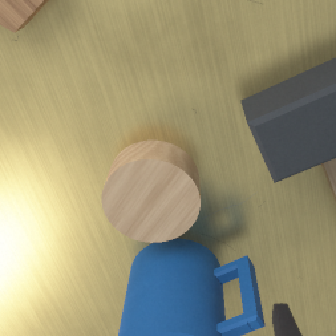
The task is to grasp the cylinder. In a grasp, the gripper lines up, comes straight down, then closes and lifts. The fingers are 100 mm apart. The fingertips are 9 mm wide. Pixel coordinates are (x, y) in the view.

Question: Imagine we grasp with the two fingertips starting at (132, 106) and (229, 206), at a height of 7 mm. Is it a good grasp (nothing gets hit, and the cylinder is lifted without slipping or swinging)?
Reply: No
